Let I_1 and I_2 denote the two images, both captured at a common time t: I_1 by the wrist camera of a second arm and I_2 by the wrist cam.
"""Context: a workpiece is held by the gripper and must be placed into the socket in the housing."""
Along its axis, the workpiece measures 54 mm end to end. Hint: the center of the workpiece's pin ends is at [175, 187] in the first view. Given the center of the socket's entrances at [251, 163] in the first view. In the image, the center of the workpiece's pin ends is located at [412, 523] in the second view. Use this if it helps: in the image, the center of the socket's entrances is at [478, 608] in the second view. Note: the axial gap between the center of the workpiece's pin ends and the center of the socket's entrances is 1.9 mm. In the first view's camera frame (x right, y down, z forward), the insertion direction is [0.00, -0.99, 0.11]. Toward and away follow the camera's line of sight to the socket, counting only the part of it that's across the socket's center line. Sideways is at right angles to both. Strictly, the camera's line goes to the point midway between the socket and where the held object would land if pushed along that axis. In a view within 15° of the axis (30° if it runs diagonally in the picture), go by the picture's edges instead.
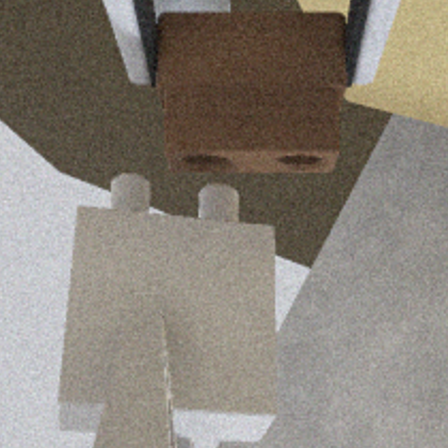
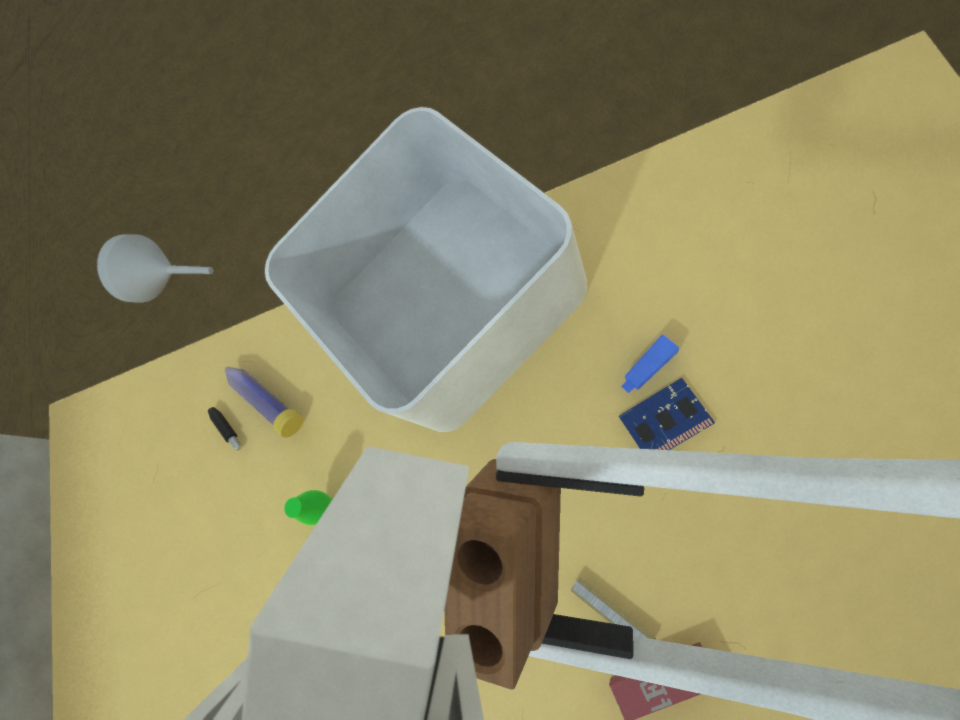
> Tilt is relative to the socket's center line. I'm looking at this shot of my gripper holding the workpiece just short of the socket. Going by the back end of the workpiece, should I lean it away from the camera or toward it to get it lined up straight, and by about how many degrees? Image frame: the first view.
Away from the camera, 19°
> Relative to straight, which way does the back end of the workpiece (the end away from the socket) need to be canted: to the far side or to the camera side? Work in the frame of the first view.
Far side
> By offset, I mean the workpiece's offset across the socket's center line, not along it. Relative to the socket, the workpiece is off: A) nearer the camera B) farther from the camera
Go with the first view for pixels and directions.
B
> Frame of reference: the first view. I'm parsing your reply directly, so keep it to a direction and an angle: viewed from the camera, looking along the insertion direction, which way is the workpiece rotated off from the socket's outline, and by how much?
clockwise 11°
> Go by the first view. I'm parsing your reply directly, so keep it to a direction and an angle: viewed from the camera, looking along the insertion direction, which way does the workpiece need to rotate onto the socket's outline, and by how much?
counterclockwise 11°
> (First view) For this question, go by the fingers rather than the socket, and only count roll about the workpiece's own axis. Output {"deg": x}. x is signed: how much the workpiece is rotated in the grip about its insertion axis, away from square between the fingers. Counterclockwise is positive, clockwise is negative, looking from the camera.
{"deg": -16}
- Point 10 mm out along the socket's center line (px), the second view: [456, 643]
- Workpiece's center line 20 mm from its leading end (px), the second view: [390, 591]
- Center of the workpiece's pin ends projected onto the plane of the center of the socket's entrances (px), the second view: [417, 519]
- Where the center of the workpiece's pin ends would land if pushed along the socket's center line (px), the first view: [175, 179]
